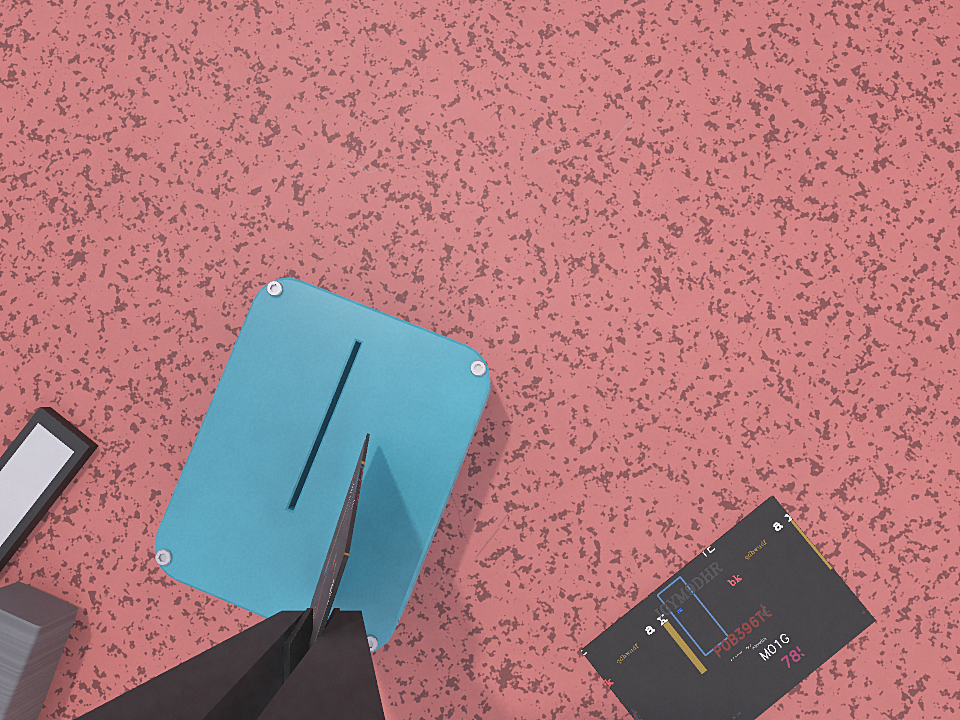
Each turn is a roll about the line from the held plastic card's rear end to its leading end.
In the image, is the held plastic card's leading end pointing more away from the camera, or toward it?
Away
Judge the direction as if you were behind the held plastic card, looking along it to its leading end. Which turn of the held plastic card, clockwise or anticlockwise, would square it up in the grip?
Anticlockwise
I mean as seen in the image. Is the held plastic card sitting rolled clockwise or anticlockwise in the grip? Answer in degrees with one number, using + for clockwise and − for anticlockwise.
19
